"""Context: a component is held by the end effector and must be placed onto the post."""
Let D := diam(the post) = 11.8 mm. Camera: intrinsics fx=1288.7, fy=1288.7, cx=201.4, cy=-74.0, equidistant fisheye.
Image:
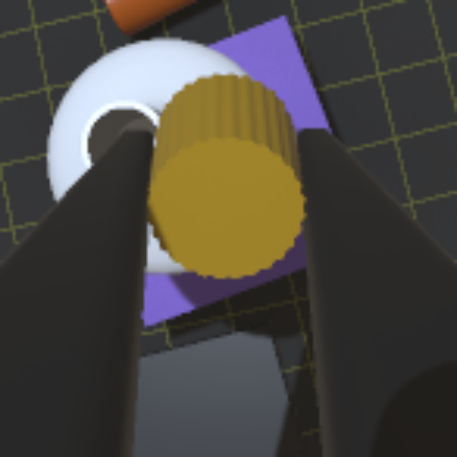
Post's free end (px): [123, 144]
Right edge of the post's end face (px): [169, 144]
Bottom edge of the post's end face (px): [123, 190]
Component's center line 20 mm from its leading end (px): [225, 207]
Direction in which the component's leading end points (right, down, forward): [0.01, -0.22, 0.98]
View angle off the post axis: 12°
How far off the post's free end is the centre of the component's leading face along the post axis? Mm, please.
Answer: Unclear from nearly end-on: roughly 0 to 16 mm. A side view would help.
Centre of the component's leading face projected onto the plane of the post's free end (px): [230, 140]
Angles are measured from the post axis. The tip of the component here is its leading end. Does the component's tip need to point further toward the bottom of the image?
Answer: Yes
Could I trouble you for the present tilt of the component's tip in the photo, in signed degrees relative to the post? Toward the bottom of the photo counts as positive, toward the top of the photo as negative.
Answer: -26°
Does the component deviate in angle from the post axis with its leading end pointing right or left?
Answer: Left
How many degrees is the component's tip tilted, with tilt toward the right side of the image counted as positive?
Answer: -6°
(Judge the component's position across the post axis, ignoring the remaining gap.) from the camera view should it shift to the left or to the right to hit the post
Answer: to the left
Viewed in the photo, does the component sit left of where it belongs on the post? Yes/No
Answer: No
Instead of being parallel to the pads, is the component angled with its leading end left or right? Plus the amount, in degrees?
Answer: 0°
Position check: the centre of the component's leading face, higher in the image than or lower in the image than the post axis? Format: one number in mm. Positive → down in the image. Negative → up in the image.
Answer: -0.4
